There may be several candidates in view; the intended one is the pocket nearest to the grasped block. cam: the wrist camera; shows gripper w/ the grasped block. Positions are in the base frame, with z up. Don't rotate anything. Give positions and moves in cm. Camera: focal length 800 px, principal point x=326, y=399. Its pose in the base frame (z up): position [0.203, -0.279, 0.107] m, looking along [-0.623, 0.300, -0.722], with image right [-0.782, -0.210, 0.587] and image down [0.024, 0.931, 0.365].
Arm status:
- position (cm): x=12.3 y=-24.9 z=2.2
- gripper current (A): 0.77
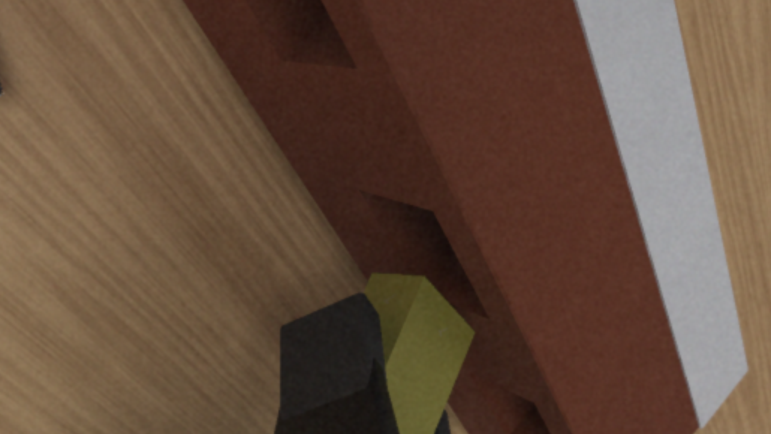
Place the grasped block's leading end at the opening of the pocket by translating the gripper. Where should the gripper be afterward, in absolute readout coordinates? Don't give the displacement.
x=12.7 y=-25.6 z=2.4
